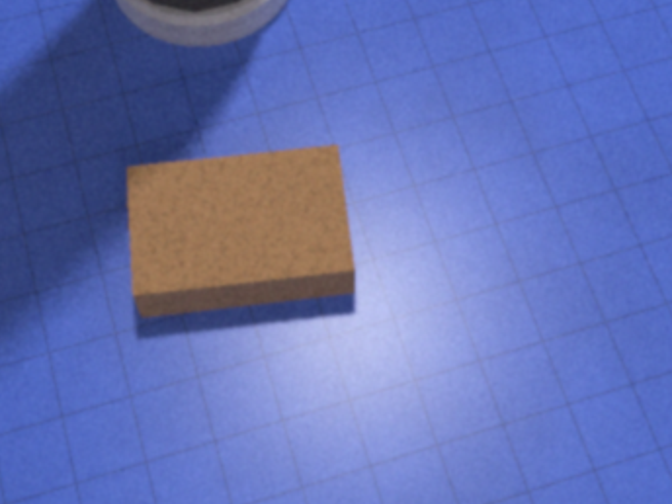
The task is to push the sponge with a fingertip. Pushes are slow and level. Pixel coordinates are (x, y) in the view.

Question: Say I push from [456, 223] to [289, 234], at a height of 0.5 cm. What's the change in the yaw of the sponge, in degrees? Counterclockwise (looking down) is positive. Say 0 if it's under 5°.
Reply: 0
